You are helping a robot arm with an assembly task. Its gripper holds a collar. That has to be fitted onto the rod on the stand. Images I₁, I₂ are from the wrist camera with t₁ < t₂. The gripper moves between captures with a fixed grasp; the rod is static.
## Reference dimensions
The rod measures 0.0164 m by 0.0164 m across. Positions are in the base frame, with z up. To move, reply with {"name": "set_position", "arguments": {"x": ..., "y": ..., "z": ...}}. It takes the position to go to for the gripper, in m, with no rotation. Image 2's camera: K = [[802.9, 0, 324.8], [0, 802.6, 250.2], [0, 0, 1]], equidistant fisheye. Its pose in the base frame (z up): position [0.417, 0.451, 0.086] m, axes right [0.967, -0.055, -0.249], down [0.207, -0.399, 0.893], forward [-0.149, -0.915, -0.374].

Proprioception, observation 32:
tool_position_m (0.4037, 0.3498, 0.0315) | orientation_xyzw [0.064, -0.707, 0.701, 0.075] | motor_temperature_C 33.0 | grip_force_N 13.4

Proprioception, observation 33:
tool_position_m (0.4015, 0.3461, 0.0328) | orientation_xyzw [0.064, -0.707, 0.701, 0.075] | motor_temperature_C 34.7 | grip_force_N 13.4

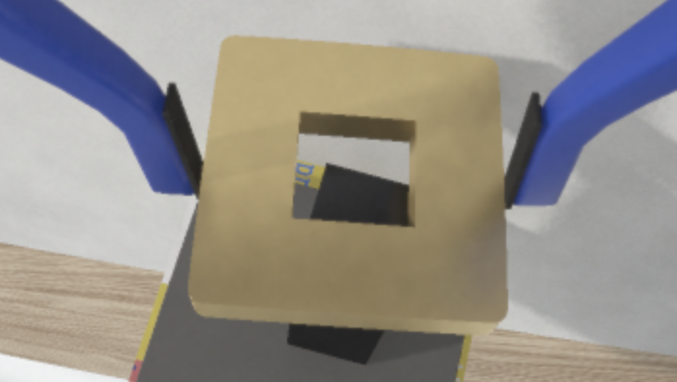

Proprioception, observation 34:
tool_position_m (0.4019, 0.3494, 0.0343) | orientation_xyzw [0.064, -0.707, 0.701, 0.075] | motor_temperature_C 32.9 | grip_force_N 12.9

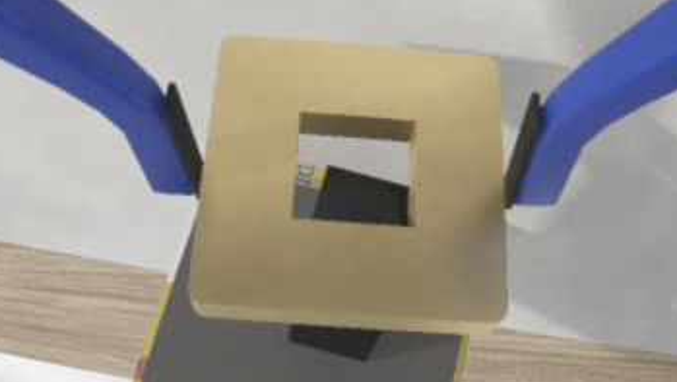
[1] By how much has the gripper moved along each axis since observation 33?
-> (0.0004, 0.0033, 0.0015)
